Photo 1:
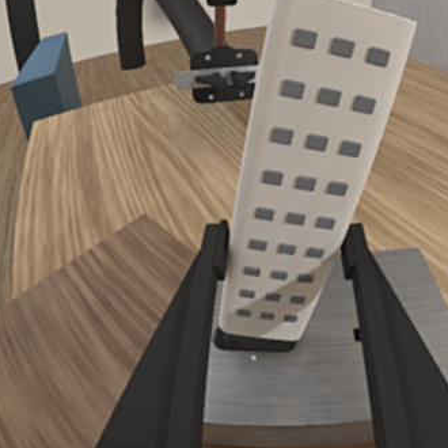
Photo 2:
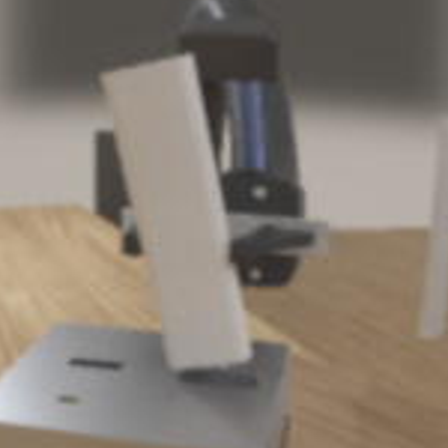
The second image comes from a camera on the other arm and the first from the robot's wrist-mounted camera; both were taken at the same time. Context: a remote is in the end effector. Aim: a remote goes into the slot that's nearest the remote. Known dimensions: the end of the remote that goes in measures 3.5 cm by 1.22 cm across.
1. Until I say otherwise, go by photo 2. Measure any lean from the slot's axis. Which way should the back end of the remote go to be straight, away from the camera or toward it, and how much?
Toward the camera, 2 degrees.
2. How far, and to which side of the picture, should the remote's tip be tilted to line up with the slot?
12° to the left
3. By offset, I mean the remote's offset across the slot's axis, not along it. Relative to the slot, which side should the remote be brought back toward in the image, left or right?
Right
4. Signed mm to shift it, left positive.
-3 mm
